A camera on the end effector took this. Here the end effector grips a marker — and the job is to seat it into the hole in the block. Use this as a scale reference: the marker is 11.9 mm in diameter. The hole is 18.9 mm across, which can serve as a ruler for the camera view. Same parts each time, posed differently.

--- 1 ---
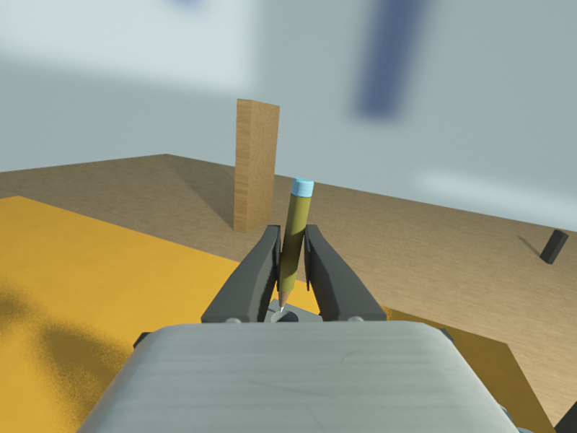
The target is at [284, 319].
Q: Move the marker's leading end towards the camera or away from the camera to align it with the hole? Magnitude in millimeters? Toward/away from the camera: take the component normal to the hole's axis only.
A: towards, 5.1 mm
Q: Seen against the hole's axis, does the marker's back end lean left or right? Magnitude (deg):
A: right, 6 deg
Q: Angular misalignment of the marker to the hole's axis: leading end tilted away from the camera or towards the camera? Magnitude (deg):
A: 0 deg
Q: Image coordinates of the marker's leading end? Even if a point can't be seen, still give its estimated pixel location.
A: [280, 311]

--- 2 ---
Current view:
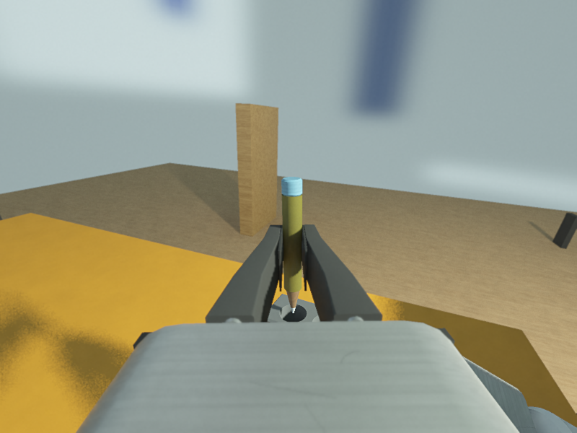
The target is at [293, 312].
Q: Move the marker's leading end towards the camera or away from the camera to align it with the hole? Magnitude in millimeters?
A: 0.0 mm
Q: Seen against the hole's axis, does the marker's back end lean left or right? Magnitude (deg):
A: 0 deg
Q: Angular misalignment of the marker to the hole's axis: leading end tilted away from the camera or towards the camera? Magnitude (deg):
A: 0 deg
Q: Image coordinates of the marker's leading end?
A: [293, 312]

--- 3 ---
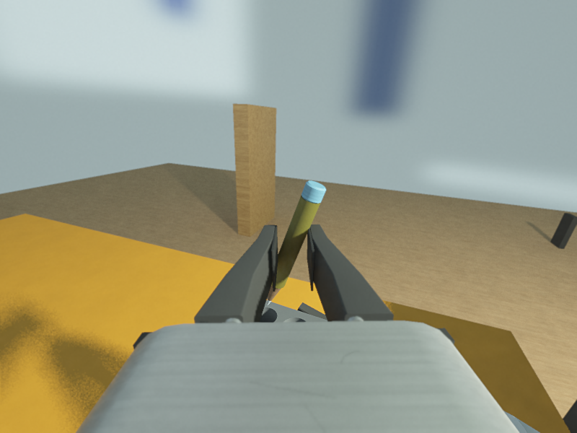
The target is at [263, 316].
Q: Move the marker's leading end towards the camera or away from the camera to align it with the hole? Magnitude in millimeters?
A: towards, 4.4 mm
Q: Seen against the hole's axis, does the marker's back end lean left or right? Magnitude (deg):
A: right, 19 deg
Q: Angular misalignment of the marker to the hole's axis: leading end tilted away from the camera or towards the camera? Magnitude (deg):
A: away, 9 deg
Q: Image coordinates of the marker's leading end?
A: [267, 304]

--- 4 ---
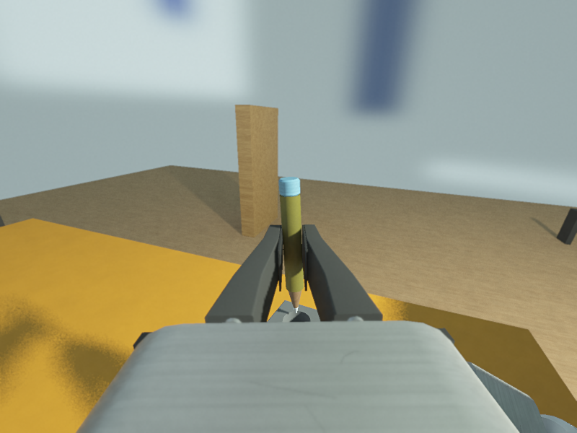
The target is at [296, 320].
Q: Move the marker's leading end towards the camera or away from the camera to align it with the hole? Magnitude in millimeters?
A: towards, 4.9 mm
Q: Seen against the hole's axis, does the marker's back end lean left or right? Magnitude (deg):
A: left, 1 deg
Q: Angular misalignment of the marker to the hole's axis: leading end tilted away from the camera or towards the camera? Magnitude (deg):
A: 0 deg
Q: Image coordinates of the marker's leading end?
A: [296, 312]

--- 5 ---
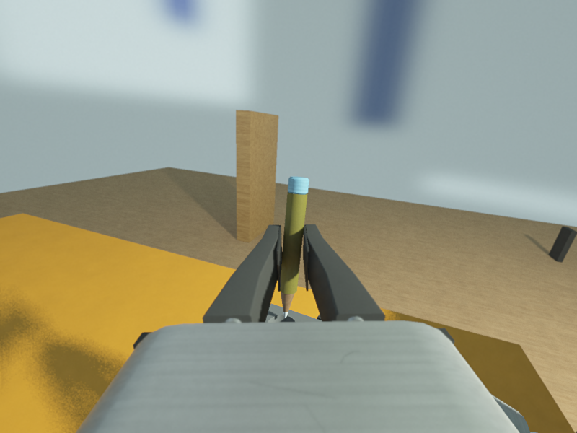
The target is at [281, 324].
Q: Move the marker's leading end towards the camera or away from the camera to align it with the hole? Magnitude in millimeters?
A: towards, 5.1 mm
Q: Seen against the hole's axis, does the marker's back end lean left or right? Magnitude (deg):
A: right, 5 deg
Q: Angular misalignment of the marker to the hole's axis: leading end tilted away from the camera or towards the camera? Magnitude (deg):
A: towards, 5 deg
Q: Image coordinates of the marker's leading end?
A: [285, 317]

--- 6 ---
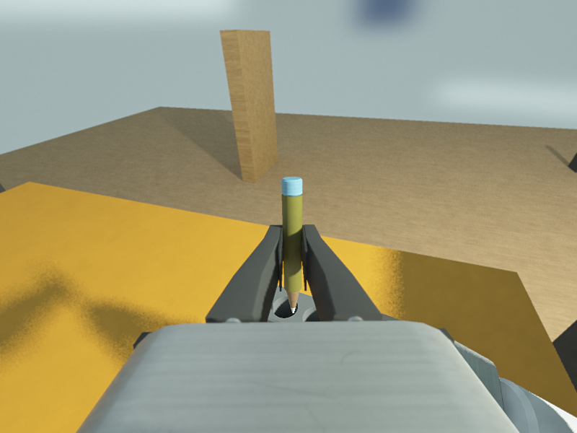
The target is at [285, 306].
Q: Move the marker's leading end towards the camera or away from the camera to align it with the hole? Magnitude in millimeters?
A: away, 9.1 mm
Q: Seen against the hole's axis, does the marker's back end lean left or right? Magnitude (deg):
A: right, 6 deg
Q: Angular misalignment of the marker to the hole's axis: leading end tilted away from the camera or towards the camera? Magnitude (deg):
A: towards, 13 deg
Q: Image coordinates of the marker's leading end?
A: [293, 312]

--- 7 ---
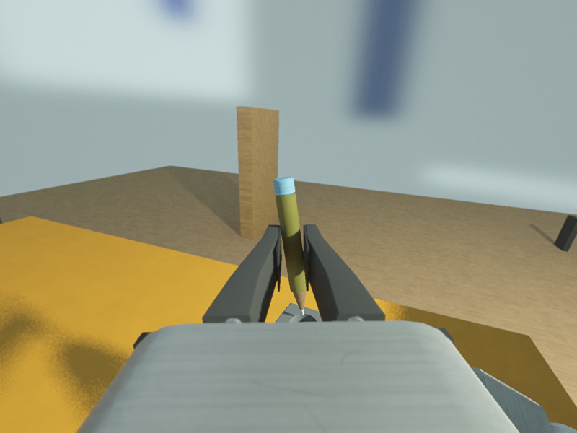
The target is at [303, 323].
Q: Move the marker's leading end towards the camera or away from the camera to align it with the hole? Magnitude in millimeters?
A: towards, 4.6 mm
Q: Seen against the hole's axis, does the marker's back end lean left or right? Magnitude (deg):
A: left, 7 deg
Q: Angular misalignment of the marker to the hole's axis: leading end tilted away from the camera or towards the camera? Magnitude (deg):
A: towards, 2 deg
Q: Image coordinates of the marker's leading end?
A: [302, 314]

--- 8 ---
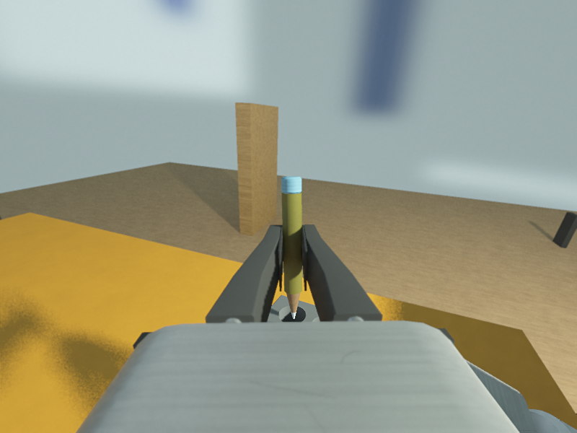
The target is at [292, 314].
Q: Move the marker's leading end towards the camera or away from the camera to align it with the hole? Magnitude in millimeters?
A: away, 4.9 mm
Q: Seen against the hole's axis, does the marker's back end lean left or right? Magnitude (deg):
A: 0 deg
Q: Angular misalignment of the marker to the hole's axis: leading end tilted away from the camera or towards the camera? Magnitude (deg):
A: towards, 7 deg
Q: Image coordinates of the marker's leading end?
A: [293, 318]
